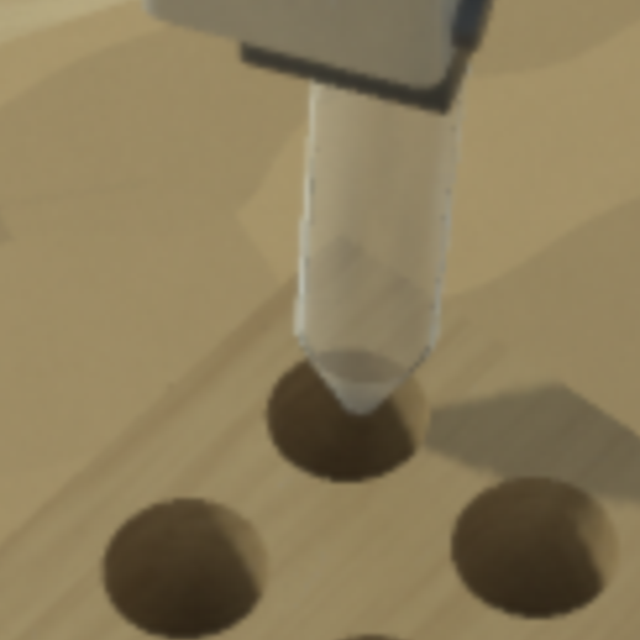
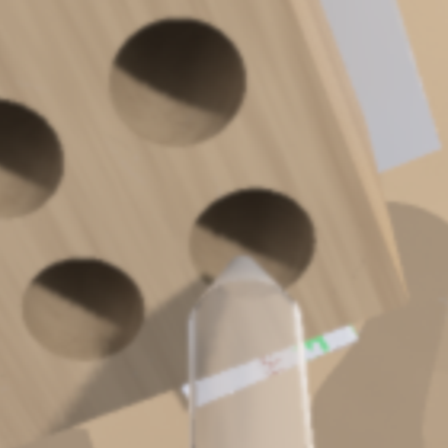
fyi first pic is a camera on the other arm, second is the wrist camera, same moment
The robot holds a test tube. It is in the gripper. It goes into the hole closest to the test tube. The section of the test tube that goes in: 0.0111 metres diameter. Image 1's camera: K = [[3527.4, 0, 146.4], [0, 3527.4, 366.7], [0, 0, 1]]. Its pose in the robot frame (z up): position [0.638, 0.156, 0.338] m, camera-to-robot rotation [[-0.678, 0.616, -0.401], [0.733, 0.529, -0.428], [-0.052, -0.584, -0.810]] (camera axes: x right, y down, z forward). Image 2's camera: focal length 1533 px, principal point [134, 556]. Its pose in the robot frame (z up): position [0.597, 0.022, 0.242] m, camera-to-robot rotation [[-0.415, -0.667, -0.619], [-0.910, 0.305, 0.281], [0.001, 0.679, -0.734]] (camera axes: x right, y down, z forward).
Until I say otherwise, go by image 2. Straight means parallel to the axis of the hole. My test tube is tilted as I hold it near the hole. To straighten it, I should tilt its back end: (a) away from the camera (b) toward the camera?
b
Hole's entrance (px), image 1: [347, 414]
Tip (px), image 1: [359, 399]
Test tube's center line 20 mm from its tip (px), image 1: [374, 248]
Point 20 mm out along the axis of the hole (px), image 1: [346, 266]
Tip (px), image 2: [242, 266]
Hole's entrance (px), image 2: [252, 244]
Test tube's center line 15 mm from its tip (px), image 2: [246, 357]
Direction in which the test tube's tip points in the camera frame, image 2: [0.02, -0.72, 0.70]
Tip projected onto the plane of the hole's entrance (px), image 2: [240, 249]
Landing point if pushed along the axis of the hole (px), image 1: [360, 423]
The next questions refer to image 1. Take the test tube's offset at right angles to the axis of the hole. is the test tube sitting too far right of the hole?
yes
